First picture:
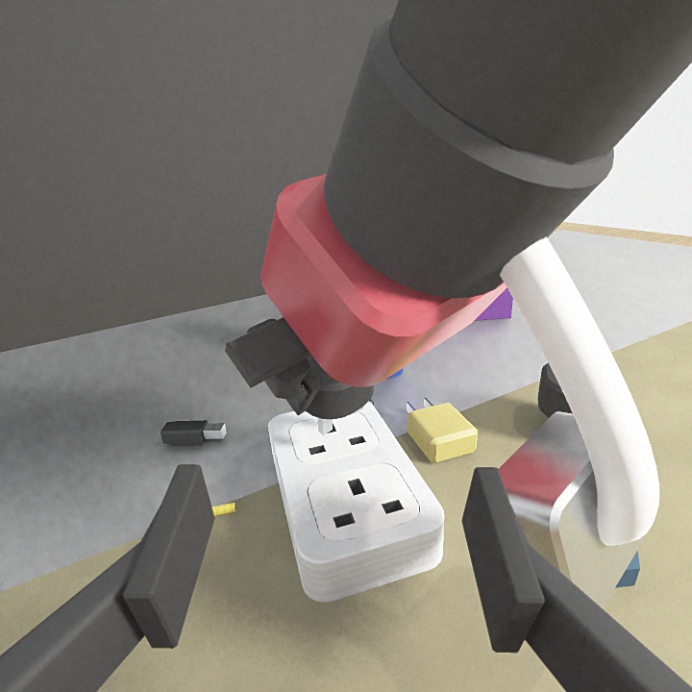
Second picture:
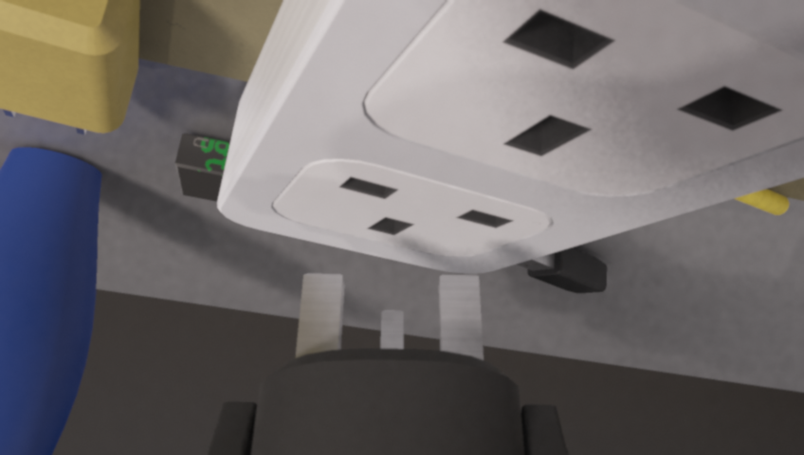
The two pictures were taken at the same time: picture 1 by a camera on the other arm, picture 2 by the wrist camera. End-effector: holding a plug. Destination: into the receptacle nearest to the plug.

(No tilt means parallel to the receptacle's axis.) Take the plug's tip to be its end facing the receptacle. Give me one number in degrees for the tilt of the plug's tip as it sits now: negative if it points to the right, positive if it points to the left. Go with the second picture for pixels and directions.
+6°
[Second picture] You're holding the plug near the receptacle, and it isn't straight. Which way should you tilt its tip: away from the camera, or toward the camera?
toward
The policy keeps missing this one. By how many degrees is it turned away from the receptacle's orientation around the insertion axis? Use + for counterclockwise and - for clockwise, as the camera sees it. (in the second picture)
25°
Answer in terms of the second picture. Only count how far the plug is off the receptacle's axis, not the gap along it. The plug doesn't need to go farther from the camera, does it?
No, it doesn't.
